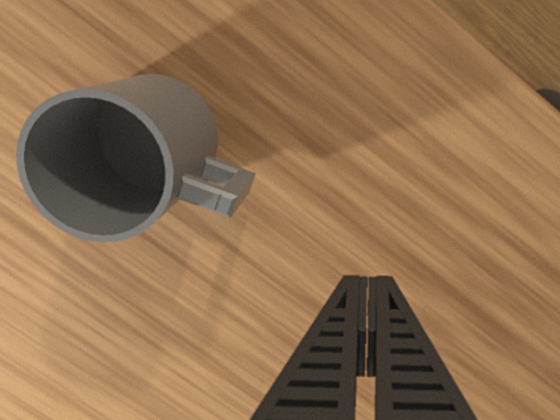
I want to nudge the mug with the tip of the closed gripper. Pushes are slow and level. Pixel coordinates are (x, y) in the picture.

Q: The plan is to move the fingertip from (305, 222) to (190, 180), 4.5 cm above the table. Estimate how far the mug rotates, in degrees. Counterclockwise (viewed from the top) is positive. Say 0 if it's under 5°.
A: 0
